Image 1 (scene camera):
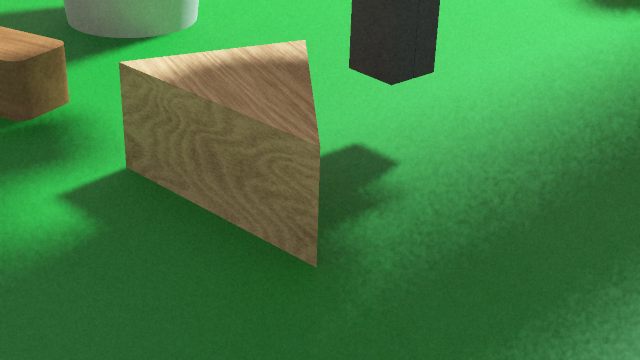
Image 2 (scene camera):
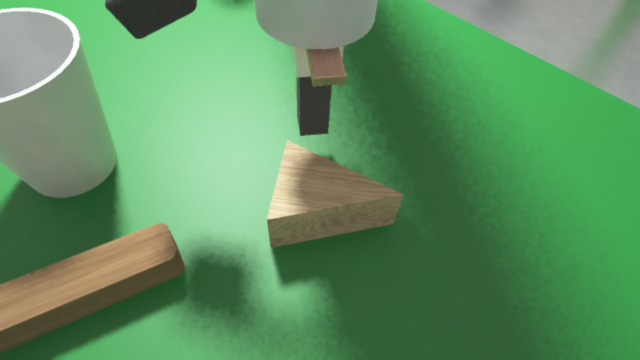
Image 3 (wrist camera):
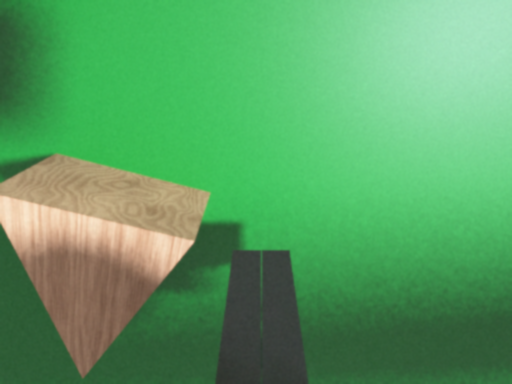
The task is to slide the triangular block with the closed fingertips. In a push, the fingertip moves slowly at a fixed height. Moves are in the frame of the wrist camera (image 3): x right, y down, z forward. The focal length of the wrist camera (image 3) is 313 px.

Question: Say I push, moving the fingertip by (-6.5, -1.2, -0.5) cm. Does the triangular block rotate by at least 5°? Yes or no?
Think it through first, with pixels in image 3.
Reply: The push goes from (261, 271) to (85, 243).
In image 3, it goes mostly left.
The center of mass is at (111, 250). Projected to the push's height, it's at (101, 264).
The push's line passes above the center of mass.
Pushing left, above the center of mass, turns it counterclockwise.
Answer: Yes

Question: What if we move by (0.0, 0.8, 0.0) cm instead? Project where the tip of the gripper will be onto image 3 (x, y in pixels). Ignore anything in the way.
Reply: (261, 292)

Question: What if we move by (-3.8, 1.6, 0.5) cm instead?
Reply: (167, 308)
